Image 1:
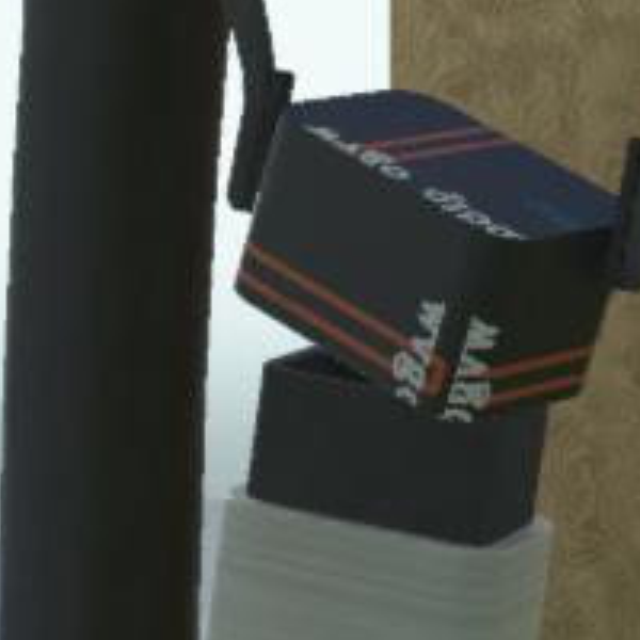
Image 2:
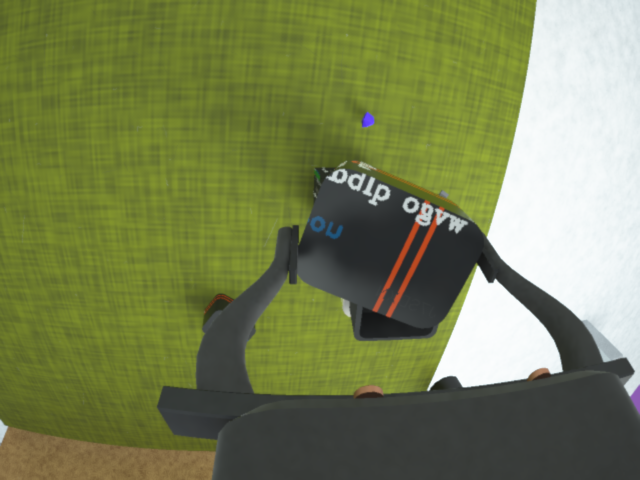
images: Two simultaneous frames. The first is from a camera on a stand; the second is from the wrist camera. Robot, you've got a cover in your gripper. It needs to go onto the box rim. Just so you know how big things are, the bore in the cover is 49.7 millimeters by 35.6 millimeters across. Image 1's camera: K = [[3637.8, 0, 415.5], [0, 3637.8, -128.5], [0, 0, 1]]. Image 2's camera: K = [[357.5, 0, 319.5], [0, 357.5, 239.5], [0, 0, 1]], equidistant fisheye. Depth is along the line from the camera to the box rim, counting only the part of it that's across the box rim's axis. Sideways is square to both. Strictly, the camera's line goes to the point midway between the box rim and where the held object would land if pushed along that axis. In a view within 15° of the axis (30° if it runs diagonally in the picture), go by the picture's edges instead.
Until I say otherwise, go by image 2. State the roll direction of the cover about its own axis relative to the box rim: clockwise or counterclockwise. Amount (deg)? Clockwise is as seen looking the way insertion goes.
clockwise, 18°
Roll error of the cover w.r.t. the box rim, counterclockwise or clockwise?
clockwise
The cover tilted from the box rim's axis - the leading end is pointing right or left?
right
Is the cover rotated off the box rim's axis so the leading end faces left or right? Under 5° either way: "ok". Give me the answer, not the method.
right
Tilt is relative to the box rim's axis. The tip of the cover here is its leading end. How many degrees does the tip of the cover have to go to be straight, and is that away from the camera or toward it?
13°, toward the camera
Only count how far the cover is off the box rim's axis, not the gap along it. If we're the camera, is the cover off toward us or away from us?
toward us
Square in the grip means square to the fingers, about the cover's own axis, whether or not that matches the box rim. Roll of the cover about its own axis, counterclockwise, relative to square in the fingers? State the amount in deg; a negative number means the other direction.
-19
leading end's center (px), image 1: (406, 338)
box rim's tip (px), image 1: (408, 377)
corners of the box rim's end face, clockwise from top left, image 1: (255, 364), (321, 342), (558, 390), (501, 415)
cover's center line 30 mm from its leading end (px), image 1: (454, 174)
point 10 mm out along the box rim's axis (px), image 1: (415, 324)
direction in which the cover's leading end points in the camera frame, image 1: [-0.26, 0.93, 0.26]
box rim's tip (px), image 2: (399, 316)
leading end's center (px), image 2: (386, 226)
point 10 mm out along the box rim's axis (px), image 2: (404, 329)
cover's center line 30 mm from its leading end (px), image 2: (388, 251)
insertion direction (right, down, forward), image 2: [-0.04, -0.45, 0.89]
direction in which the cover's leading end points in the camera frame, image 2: [0.15, -0.30, 0.94]
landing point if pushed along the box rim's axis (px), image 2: (377, 209)
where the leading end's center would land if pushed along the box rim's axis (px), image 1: (391, 445)
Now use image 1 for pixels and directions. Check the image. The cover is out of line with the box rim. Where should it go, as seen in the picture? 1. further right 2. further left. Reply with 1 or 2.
1
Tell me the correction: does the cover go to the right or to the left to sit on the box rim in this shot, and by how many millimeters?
To the right, 1.2 millimeters
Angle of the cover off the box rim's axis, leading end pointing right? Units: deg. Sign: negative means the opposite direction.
-8
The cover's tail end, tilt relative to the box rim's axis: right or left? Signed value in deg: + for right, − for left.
8
